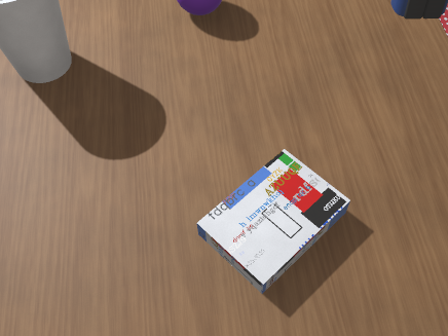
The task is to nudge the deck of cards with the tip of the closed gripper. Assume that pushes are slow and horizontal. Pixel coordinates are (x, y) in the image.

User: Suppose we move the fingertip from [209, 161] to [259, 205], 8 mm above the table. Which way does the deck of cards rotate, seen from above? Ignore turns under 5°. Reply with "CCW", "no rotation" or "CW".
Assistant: no rotation
